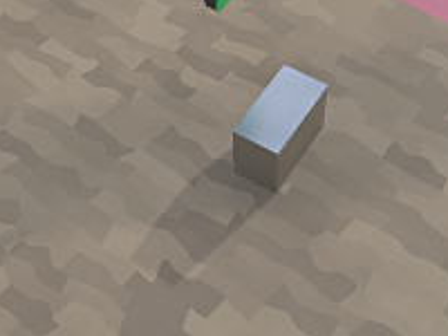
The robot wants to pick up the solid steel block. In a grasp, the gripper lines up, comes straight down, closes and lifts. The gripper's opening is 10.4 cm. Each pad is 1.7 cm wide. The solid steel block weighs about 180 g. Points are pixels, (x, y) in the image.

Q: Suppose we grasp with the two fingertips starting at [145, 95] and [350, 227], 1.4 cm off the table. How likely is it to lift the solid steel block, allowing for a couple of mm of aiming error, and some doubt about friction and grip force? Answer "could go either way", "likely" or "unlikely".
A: likely
